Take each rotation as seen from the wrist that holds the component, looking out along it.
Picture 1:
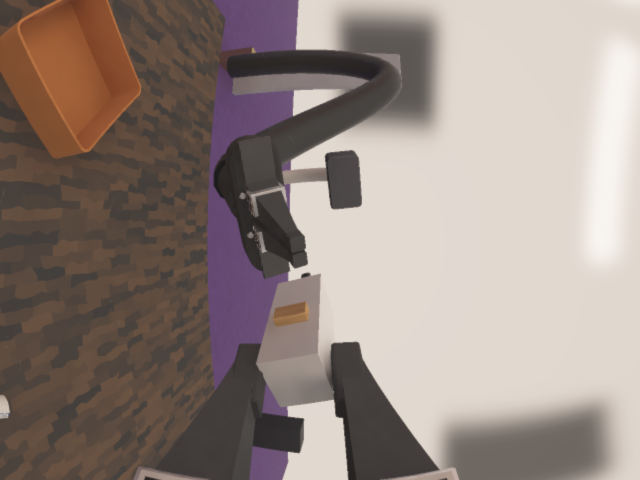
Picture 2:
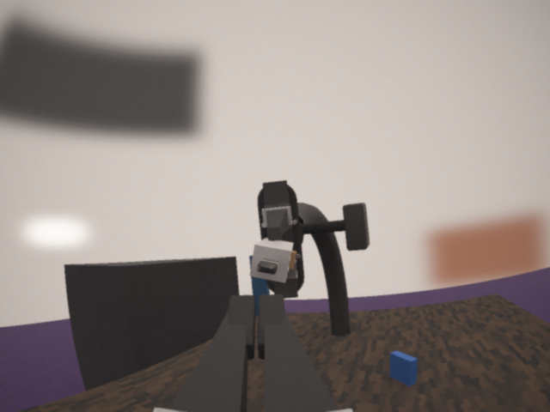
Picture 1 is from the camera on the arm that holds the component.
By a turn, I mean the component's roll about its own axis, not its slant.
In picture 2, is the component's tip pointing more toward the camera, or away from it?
toward
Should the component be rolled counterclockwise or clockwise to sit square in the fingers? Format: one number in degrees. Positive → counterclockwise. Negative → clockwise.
-15.2
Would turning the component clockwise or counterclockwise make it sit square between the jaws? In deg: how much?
15.2° clockwise
